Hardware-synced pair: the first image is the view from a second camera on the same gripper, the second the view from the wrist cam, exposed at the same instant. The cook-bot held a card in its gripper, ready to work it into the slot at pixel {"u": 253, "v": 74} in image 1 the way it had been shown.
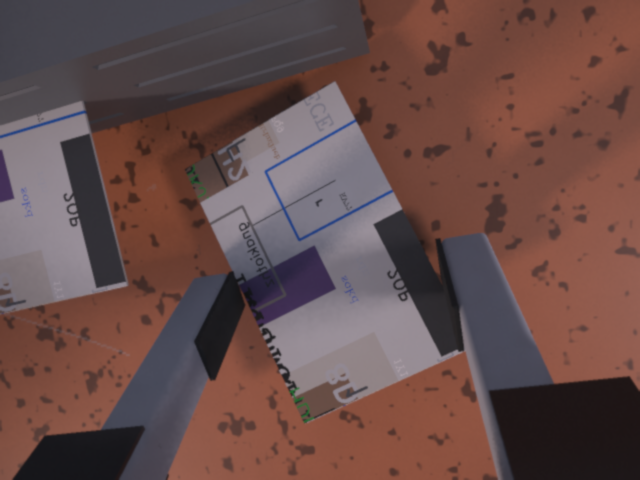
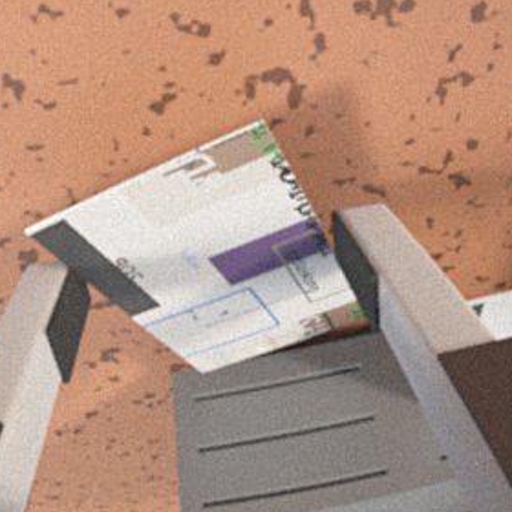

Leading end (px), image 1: [257, 126]
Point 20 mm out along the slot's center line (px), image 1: [269, 141]
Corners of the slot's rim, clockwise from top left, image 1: [171, 98], [339, 48], [340, 50], [173, 98]
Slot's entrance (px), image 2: [276, 383]
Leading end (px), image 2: [281, 345]
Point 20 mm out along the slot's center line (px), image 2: [270, 351]
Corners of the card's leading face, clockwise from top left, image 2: [206, 369], [360, 315], [361, 318], [206, 371]
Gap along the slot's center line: 13.8 mm
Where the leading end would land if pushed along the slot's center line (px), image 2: [285, 367]
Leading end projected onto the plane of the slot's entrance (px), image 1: [247, 82]
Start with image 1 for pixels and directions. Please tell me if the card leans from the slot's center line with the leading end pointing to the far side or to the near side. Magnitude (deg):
10° to the far side
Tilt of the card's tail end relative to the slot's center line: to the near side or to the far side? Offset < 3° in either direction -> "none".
Near side
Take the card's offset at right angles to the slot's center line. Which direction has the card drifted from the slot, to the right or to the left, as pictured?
It has drifted to the left.
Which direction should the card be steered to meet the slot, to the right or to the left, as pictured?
It should be steered to the right.
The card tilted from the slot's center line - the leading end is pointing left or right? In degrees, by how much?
13° left
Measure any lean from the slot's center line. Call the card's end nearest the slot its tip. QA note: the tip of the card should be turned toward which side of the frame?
Right
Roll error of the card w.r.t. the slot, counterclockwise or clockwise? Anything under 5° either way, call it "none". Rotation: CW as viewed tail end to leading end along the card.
none
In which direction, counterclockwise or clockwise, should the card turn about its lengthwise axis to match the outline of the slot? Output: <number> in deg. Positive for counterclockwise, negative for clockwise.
0
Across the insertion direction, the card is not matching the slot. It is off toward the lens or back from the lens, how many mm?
Back from the lens, 6.0 mm.
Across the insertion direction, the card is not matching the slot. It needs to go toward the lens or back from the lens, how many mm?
Toward the lens, 6.0 mm.
